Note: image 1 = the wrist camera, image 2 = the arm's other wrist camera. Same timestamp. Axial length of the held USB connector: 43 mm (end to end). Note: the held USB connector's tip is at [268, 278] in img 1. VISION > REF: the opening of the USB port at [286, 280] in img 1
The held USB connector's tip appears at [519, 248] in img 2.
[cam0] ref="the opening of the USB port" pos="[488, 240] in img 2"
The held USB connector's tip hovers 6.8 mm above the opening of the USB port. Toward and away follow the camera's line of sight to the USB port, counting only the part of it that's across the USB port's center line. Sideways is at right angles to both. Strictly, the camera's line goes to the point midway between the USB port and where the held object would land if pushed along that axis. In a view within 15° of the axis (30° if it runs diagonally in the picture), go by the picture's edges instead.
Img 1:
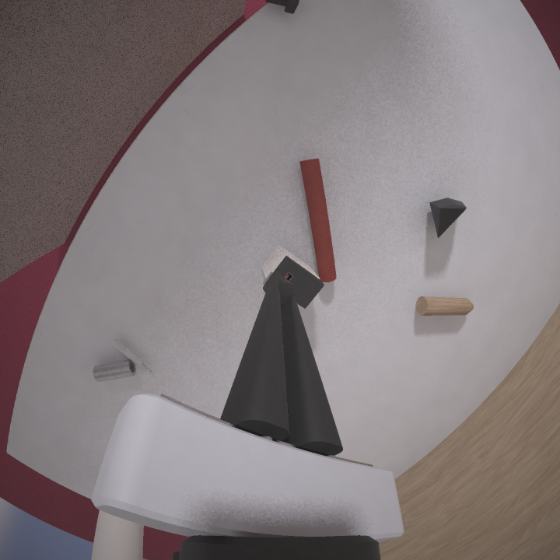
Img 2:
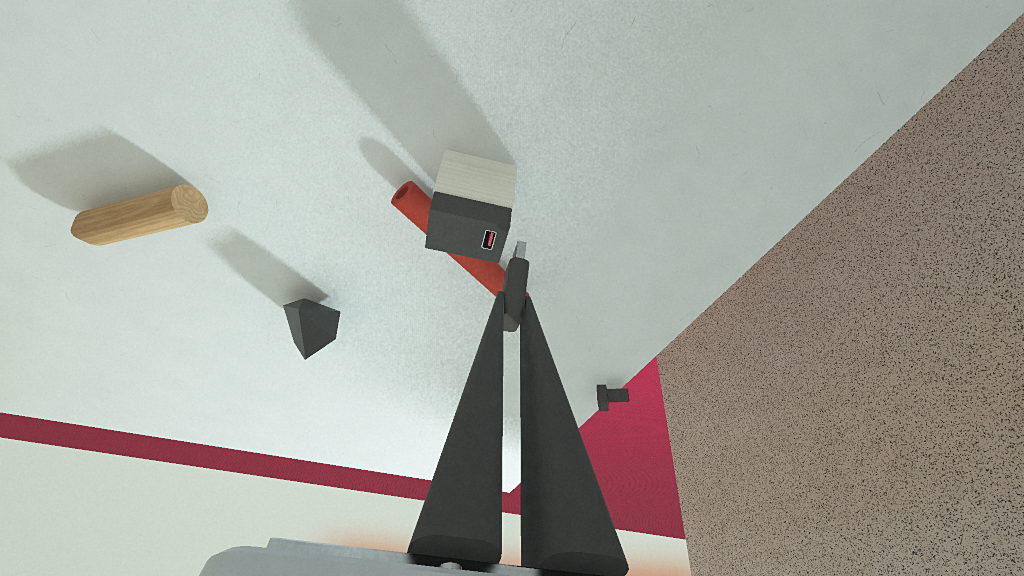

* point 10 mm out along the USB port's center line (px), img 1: [288, 284]
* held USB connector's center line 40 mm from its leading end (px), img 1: [282, 293]
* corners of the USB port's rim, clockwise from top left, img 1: [288, 272], [292, 275], [283, 287], [279, 284]
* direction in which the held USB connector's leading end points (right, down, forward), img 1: [-0.28, -0.26, 0.93]
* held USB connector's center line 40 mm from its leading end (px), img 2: [510, 318]
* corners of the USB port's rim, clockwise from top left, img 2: [486, 230], [495, 232], [491, 249], [481, 247]
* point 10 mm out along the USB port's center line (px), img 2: [486, 254]
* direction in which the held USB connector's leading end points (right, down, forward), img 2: [0.12, -0.84, 0.53]
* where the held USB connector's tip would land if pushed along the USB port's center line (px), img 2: [520, 238]
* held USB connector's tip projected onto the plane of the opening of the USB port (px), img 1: [267, 275]
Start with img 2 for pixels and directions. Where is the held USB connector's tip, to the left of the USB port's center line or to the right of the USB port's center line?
right
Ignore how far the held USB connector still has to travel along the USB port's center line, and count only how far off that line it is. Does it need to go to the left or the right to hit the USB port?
left
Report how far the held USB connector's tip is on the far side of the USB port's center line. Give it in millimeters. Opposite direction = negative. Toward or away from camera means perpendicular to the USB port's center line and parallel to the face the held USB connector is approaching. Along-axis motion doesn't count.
-3.5
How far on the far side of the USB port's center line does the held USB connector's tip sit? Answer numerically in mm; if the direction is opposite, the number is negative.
-3.5
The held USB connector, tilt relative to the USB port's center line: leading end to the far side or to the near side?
near side
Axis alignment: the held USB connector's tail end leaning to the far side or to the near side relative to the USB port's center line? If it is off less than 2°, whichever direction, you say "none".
far side
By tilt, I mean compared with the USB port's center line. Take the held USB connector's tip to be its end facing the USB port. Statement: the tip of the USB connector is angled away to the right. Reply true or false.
true
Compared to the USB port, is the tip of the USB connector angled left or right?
Right.
